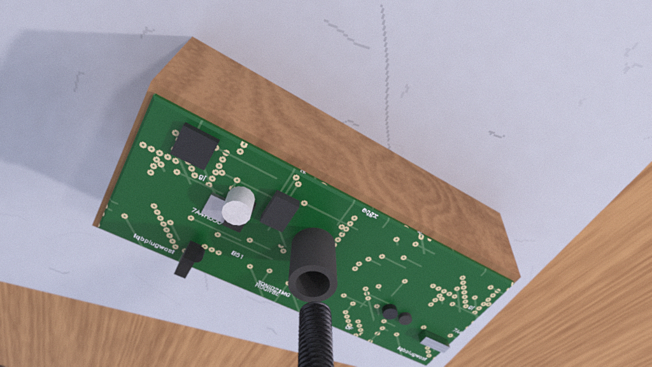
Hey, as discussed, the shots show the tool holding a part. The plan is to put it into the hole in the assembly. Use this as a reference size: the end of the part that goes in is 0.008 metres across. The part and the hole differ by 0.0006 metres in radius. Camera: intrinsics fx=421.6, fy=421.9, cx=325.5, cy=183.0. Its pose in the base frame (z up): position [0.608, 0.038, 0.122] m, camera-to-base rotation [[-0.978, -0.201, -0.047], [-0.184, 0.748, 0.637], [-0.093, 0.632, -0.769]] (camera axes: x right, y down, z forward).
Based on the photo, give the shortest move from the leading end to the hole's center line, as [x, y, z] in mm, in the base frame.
[0.8, -0.1, 0.0]

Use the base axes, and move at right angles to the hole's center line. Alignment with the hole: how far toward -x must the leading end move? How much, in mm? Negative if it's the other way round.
-1

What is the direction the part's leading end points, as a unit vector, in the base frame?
[0.09, 0.17, -0.98]

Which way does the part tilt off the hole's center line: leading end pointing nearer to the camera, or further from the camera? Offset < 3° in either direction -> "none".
none

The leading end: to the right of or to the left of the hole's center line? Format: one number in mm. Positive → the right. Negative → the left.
1

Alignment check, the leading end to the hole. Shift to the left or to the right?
Left
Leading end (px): (315, 311)
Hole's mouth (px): (312, 284)
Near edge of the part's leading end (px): (315, 300)
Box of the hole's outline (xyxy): [295, 271, 329, 297]
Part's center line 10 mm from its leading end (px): (315, 346)
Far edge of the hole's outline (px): (312, 297)
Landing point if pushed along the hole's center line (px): (315, 285)
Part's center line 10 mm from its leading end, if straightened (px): (314, 345)
